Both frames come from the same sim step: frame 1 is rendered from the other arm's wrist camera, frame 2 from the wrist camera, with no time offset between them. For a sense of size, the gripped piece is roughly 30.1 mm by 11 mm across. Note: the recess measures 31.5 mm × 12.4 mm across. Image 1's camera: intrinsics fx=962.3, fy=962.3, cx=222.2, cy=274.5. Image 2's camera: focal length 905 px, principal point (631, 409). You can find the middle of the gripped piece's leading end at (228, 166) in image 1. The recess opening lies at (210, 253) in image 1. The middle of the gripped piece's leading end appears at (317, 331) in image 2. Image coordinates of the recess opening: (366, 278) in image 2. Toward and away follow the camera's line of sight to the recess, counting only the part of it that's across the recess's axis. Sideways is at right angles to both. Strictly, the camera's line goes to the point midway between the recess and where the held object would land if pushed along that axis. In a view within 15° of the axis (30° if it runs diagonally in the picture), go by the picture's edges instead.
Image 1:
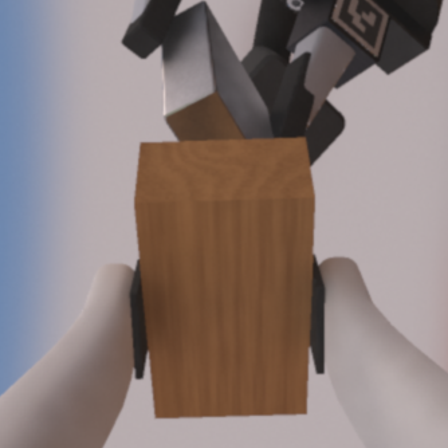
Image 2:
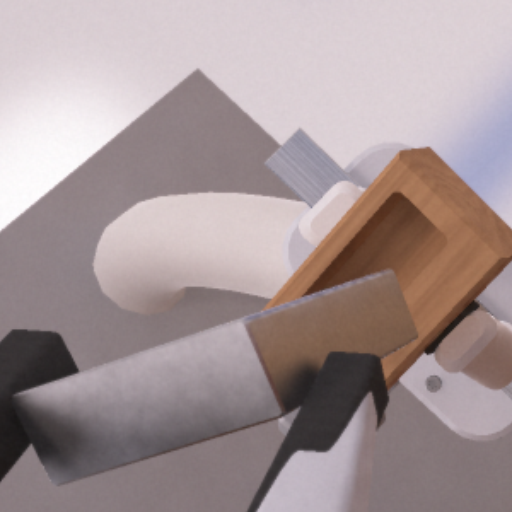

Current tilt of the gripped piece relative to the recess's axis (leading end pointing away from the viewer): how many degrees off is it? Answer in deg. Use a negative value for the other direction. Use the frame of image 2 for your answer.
-1

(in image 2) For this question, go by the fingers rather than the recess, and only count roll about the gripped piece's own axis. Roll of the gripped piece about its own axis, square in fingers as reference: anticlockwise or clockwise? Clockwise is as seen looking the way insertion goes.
Anticlockwise

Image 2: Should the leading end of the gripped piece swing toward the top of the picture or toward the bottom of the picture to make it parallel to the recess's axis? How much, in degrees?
3° up

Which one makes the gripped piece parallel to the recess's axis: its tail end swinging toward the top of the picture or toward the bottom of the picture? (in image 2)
Down

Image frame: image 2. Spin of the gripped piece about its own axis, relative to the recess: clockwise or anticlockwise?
Clockwise
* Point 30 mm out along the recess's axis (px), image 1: (209, 160)
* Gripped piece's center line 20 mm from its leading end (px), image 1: (221, 114)
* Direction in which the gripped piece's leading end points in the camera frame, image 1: [0.06, 0.61, -0.79]
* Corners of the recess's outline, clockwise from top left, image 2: (396, 187), (450, 240), (337, 363), (285, 315)
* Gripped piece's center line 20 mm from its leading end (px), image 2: (247, 361)
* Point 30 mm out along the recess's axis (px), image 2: (290, 314)
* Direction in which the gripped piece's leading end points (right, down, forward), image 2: [0.12, -0.28, 0.95]
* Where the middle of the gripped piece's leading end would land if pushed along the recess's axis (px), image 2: (375, 300)
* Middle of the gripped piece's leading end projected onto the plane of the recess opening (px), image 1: (231, 244)

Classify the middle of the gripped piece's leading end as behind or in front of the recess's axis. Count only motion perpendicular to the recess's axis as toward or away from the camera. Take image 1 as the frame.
In front
